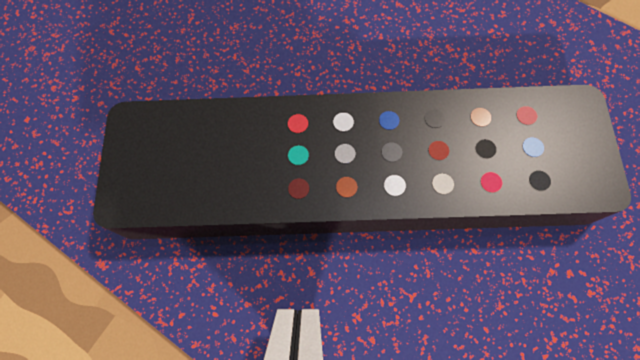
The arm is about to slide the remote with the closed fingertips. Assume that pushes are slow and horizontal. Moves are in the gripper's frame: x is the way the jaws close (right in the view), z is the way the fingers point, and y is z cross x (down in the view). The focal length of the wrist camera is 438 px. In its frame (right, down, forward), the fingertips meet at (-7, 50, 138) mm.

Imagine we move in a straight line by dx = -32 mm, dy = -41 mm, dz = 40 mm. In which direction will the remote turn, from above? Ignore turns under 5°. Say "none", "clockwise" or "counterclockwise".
clockwise
